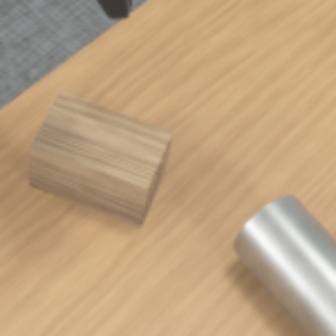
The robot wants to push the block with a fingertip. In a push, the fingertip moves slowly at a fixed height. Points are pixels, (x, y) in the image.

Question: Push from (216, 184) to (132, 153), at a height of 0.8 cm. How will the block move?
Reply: It slides, and turns counterclockwise by about 20° (seen from above).

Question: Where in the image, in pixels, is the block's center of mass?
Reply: (100, 159)

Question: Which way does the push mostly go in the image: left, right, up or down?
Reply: left
